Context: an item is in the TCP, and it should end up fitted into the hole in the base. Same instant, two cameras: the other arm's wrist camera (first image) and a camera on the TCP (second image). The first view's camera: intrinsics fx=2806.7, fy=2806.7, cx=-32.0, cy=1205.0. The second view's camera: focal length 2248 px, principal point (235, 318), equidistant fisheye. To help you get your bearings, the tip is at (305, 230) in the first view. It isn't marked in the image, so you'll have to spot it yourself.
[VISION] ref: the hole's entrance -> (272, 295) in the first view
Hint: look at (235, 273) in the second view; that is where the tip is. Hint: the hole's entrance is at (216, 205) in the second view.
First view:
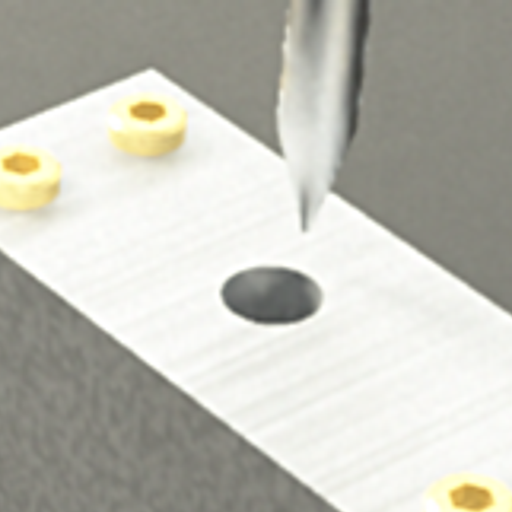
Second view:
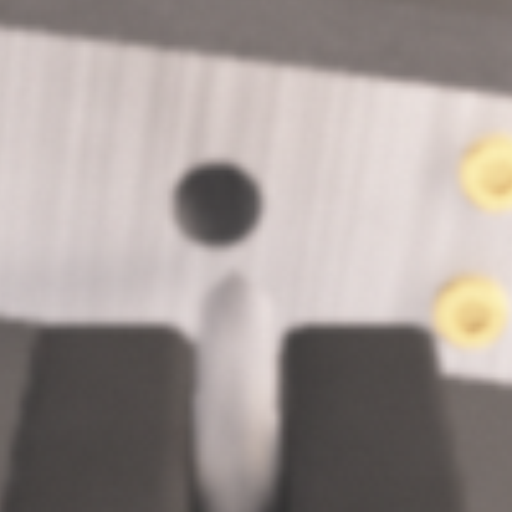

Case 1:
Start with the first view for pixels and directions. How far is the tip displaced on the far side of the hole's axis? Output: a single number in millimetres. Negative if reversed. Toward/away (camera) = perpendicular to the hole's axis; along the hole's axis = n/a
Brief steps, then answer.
The first view: tip at (305, 230), hole at (272, 295)
The second view: tip at (235, 273), hole at (216, 205)
Let g be the gap along the axis, d the offset away from the first view's camera, and s the offset to the right in the first view
s ≈ 1.5 mm
In the first view it looks 3.7 mm out along the axis: 0.83 g + 0.55 d = 3.7
In the second view it looks 1.3 mm across the axis (right is positive): 0.63 d - 0.78 s = 1.3
Solving: g = 1.9 mm, d = 3.9 mm
Final answer: 3.9

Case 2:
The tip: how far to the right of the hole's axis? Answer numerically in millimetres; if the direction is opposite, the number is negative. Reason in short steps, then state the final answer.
Tip at (305, 230), hole at (272, 295)
Gap along the axis ≈ 1.8 mm
Pushed straight in, it lands at (302, 258)
Its miss has a component of 26.3 px right
Scale that way ≈ 17.27 px/mm
Offset = 26.3 / 17.27 = 1.5 mm
Final answer: 1.5
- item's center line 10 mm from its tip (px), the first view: (323, 69)
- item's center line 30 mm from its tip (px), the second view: (235, 485)
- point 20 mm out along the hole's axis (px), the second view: (214, 326)
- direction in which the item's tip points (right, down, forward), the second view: [0.00, -0.39, 0.92]
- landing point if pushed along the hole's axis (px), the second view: (235, 262)
